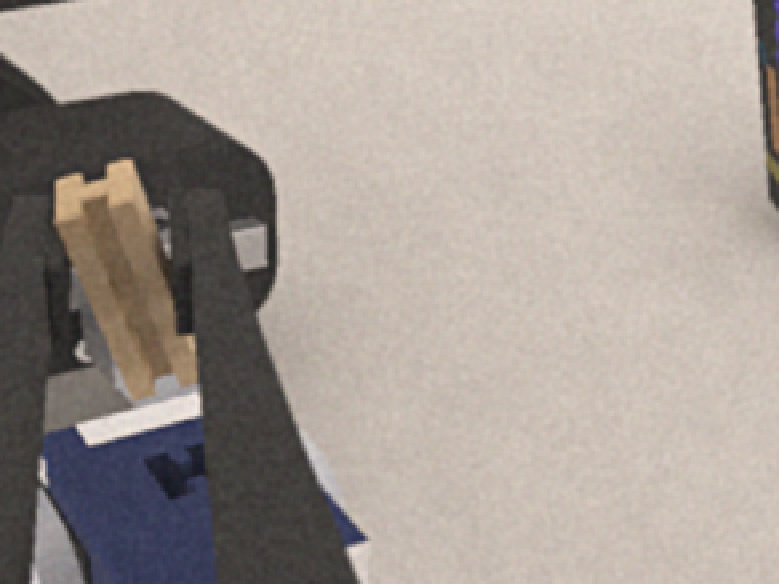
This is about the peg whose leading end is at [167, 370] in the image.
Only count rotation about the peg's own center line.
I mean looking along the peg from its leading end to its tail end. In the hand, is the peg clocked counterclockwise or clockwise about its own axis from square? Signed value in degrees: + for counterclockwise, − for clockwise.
-0.9

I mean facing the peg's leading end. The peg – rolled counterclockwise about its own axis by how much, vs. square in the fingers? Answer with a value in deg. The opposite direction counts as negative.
-0.9

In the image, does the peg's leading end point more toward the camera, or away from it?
away
